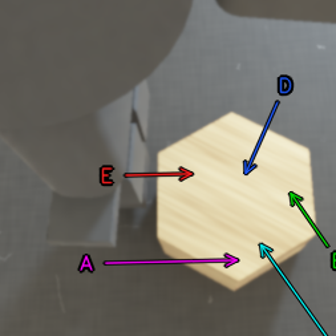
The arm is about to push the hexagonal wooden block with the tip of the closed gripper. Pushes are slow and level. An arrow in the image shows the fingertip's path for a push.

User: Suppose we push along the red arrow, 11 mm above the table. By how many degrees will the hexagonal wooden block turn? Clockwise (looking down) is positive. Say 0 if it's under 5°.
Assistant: 6
